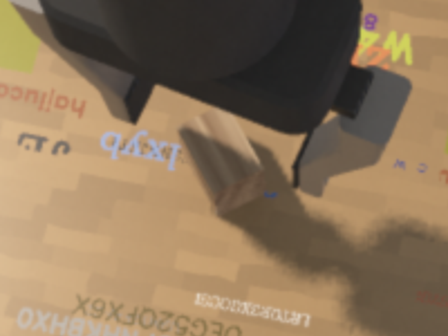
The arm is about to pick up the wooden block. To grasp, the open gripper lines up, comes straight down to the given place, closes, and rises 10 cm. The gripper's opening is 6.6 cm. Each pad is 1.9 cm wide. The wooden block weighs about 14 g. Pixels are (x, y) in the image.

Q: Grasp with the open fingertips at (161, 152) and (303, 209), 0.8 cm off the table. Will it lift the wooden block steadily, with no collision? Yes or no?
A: Yes
